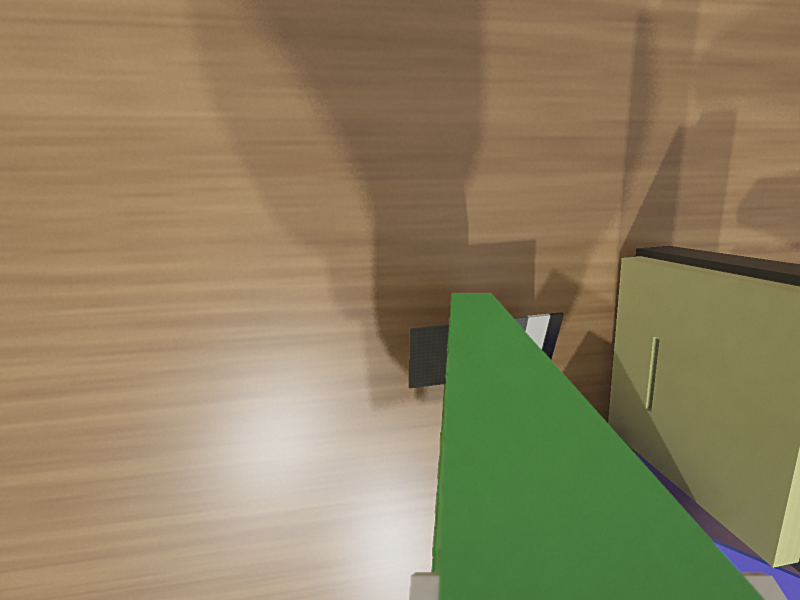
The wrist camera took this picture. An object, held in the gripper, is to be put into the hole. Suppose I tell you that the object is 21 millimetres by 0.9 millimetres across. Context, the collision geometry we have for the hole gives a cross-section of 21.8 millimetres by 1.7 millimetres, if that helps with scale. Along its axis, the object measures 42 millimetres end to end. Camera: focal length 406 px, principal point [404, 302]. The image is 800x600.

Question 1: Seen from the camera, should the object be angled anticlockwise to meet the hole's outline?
Yes
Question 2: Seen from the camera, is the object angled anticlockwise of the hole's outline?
No
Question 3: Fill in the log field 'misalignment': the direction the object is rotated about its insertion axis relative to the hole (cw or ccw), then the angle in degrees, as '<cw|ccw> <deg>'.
cw 20
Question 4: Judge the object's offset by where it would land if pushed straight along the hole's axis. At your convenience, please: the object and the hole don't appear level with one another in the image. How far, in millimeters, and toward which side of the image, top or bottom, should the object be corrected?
Toward the bottom, 12 mm
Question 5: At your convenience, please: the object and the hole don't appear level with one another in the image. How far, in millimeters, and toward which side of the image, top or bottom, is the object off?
Toward the top, 12 mm
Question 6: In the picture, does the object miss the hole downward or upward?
It misses upward in the picture.
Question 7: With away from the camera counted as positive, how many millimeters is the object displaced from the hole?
1 mm
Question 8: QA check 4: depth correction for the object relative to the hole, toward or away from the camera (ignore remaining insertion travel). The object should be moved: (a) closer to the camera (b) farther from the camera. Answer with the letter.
a
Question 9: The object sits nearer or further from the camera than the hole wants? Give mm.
Further, 1 mm.
